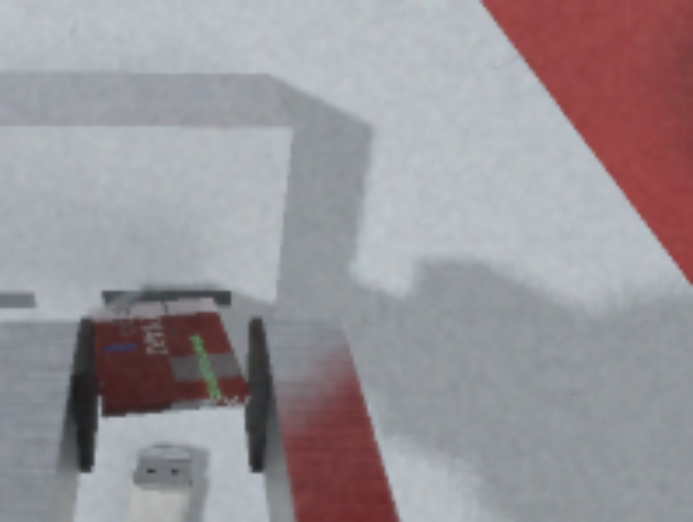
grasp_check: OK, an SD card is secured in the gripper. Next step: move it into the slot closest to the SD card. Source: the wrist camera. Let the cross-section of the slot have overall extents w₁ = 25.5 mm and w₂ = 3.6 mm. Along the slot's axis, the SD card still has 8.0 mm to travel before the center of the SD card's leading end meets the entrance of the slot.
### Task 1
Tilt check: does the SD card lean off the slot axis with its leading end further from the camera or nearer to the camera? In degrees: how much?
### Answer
0 degrees

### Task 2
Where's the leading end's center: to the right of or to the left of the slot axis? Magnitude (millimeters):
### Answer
Left, 3 mm

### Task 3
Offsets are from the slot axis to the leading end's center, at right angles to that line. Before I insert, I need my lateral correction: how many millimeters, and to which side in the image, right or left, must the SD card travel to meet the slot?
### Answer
3 mm, right

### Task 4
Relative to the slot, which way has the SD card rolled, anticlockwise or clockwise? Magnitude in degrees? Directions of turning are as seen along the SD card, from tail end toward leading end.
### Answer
Anticlockwise, 1 degree

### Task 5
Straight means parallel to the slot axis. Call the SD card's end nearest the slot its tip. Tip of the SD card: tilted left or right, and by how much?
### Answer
Left by 7°

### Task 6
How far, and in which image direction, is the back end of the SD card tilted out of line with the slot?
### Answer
7° to the right

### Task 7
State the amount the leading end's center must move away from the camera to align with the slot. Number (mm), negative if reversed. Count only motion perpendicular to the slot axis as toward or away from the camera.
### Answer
3

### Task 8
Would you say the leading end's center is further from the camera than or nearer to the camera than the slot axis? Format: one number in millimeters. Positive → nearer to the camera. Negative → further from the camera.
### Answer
3
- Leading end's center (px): x=149, y=307
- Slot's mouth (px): x=167, y=299
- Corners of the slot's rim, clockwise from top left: x=102, y=291, x=231, y=291, x=230, y=307, x=102, y=307
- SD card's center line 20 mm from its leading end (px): x=165, y=365
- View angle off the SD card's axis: 31 degrees
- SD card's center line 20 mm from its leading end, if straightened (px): x=152, y=366
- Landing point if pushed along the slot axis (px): x=148, y=286
